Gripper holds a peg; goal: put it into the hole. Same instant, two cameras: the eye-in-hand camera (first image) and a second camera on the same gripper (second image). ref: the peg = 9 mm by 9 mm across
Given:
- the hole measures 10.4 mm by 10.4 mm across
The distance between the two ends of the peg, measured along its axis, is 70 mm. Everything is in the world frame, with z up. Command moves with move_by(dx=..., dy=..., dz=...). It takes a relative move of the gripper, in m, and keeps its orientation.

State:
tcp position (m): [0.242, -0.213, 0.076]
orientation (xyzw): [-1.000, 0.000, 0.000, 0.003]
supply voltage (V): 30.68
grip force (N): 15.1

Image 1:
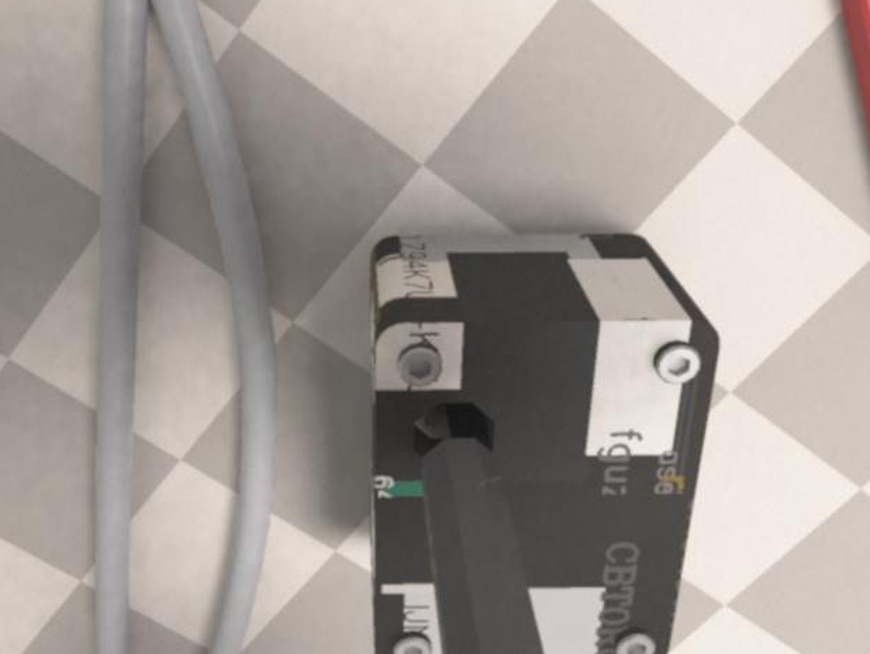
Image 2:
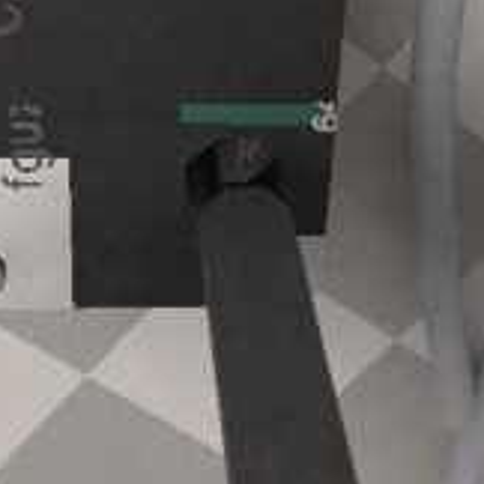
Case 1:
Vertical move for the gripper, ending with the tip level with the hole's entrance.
move_by(dx=0.000, dy=0.000, dz=-0.007)
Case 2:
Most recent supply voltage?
30.68 V
